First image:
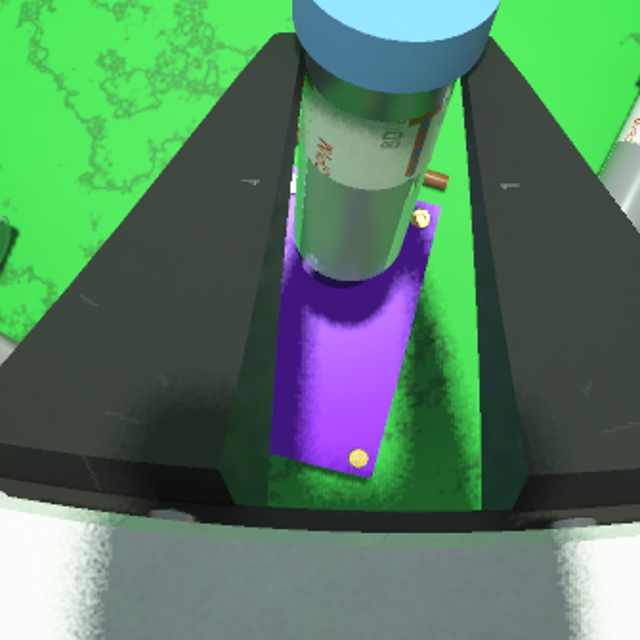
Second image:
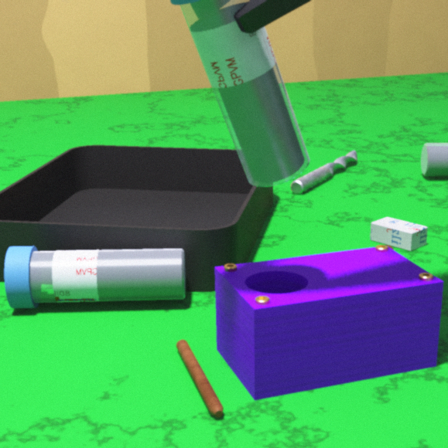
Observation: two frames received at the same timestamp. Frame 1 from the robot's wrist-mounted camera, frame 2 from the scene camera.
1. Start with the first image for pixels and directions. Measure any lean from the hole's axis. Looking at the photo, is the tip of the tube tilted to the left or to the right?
To the left.

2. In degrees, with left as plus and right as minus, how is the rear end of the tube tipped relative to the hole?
-3°

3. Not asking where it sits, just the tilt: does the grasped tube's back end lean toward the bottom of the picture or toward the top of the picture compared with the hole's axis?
Up

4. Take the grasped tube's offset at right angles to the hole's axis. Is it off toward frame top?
No

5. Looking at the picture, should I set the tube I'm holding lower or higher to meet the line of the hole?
higher

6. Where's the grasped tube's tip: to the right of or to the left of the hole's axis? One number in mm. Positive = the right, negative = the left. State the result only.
0
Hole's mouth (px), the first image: [341, 244]
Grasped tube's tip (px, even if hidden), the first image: [348, 232]
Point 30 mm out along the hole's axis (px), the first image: [345, 234]
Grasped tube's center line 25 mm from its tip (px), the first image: [358, 179]
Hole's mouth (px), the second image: [276, 281]
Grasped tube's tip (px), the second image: [279, 171]
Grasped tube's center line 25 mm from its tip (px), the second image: [259, 115]
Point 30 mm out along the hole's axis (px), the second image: [277, 214]
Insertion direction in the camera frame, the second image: [-0.01, 0.93, 0.38]
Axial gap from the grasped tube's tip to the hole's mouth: 48 mm
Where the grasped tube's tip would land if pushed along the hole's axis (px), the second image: [278, 281]
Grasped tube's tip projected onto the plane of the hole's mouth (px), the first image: [341, 247]

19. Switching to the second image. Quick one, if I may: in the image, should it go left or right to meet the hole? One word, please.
left

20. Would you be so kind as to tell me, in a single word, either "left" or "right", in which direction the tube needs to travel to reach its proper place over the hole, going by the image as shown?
left
